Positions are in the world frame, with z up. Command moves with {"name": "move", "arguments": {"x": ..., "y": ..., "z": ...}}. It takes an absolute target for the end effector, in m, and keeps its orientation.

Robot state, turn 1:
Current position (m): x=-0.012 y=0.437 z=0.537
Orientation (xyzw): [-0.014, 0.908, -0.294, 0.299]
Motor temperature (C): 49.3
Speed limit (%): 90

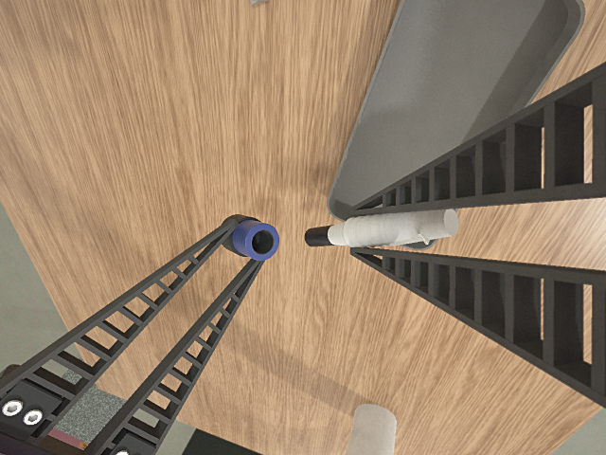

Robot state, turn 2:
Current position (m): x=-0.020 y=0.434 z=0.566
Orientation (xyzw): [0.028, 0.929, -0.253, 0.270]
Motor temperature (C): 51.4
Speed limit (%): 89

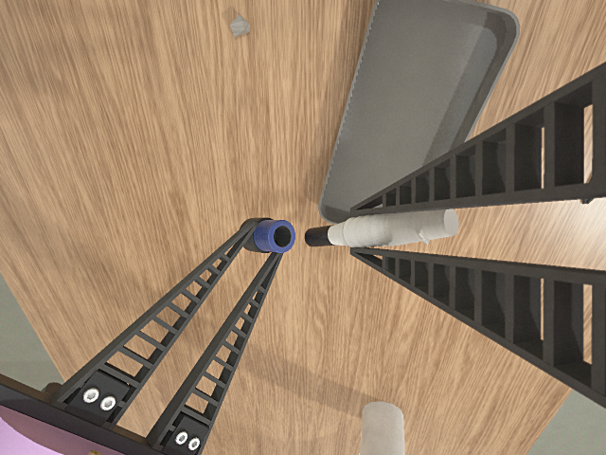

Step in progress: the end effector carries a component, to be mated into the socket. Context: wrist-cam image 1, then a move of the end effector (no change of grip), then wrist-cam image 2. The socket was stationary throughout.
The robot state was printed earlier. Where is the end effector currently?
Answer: x=-0.020 y=0.434 z=0.566
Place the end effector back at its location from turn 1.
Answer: {"name": "move", "arguments": {"x": -0.012, "y": 0.437, "z": 0.537}}
